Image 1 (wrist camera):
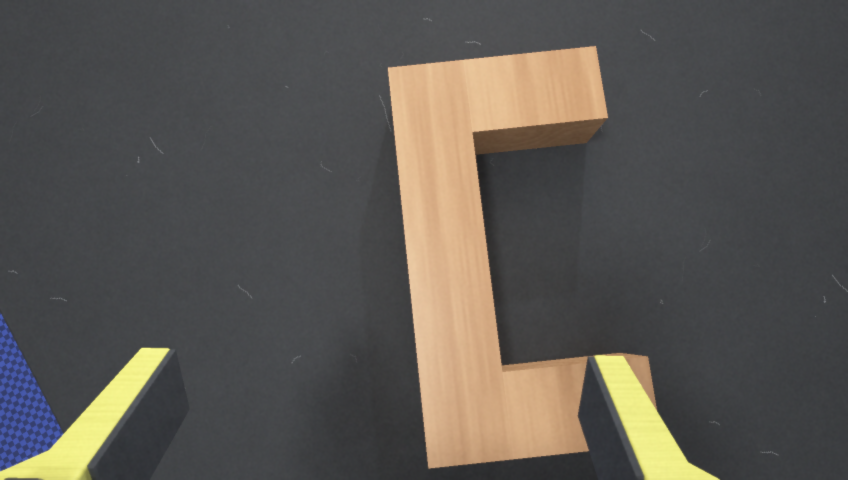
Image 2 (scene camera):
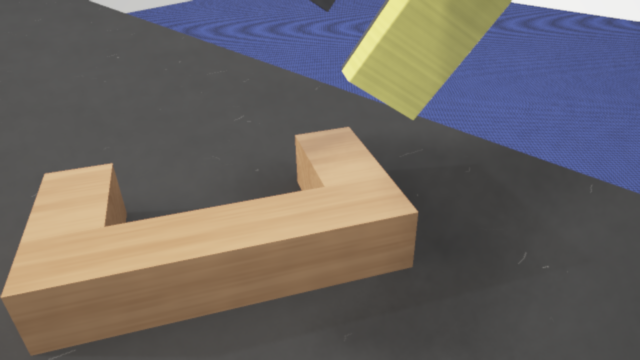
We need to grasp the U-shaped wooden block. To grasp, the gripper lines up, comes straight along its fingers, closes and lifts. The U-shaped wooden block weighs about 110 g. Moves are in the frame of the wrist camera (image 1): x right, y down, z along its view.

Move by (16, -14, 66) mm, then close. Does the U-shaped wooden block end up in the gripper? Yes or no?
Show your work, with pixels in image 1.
Open fingertips: (319, 287) and (573, 291)
Their height above the table: 37 mm
Way in: clear.
Between the pads: nothing. They close 6 mm short of it.
Answer: No
